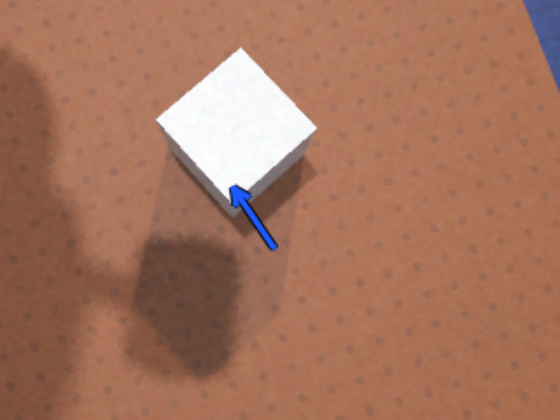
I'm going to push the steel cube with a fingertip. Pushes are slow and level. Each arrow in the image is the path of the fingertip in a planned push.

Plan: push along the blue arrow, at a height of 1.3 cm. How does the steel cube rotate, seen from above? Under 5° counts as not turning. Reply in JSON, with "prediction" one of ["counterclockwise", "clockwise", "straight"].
{"prediction": "clockwise"}
